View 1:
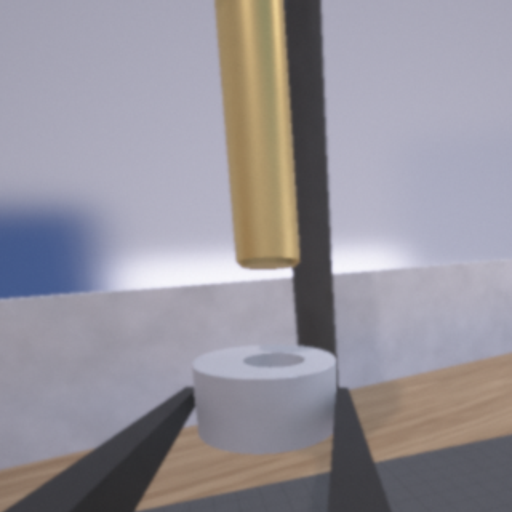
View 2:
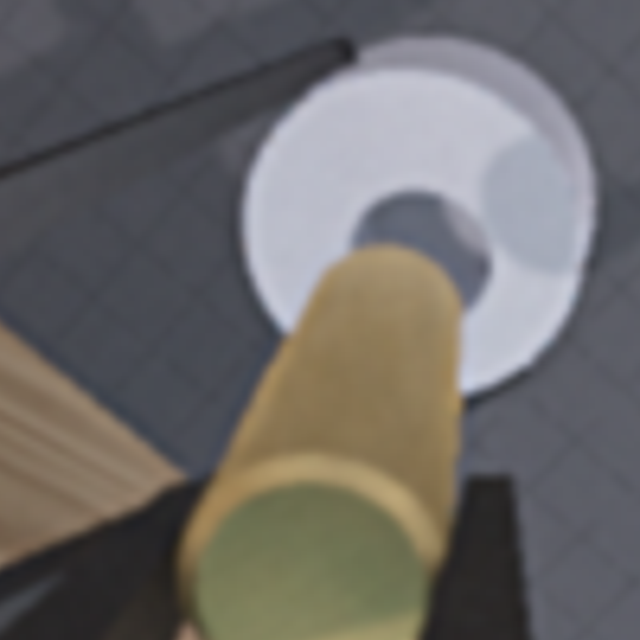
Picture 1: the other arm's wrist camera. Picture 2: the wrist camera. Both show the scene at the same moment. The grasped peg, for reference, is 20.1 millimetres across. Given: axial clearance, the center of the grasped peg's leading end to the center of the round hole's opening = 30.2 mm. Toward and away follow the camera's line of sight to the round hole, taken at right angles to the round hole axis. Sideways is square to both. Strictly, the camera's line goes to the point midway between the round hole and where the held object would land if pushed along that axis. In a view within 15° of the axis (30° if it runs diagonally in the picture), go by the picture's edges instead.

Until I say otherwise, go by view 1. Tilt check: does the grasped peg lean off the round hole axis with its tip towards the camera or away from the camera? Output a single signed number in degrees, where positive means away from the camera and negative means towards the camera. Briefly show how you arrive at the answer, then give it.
If it were straight, the grasped peg would be seen about 87° from end-on
It's seen about 98° from end-on
Its back end leans 98 - 87 = 11° away from the camera, so its tip points towards the camera
=> -11
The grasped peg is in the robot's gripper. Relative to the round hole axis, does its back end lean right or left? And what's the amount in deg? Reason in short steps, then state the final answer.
Tip at (268, 266)
50 mm back along its center line: (256, 98)
If it were straight, that would be at (260, 86)
The difference has a component of 5.7 px left
At about 3.46 px/mm, that's 5.7 / 3.46 = 1.6 mm
Its back end leans asin(1.6 / 50) = 2° that way, so its tip points right
=> left, 2°
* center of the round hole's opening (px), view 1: (274, 359)
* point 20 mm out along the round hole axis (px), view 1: (271, 299)
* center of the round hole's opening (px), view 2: (419, 260)
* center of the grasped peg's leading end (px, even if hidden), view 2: (385, 322)
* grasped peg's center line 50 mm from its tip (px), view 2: (358, 420)
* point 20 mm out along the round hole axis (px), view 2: (396, 305)
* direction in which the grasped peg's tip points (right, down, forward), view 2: [-0.10, -0.28, 0.95]
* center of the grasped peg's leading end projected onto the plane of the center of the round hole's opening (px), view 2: (421, 252)
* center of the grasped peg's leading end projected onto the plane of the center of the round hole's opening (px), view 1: (272, 359)
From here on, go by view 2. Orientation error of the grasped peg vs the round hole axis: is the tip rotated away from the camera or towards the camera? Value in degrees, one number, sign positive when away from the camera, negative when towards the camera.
10
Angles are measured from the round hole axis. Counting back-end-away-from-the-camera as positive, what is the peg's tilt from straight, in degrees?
-10 degrees
